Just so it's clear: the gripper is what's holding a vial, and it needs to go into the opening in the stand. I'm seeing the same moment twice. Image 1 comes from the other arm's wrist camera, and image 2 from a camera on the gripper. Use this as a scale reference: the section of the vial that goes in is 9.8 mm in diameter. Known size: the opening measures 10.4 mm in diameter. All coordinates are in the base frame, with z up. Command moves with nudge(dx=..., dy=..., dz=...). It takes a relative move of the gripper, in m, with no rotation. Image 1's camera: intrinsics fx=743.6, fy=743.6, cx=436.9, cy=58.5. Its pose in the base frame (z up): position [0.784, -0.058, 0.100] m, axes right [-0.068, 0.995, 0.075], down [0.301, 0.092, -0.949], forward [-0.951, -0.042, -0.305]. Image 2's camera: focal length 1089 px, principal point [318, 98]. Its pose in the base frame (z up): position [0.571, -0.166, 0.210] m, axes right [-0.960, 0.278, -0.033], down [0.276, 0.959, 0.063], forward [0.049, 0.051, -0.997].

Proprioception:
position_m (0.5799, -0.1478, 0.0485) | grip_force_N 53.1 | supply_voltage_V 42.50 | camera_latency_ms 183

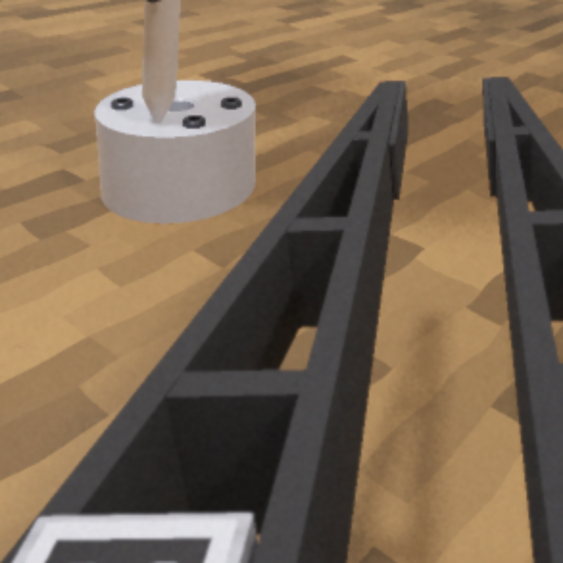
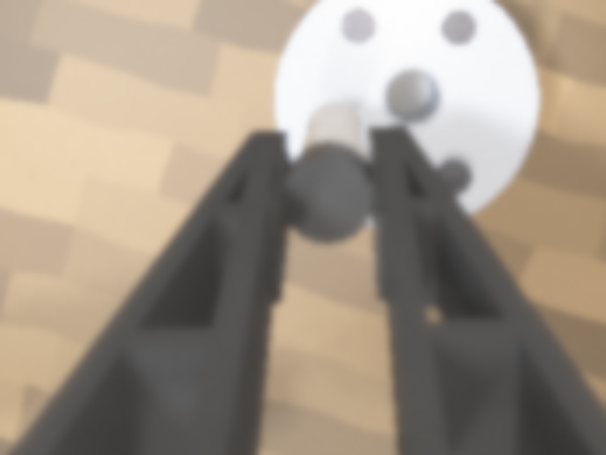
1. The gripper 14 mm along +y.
nudge(dx=0.0000, dy=0.0140, dz=0.0000)
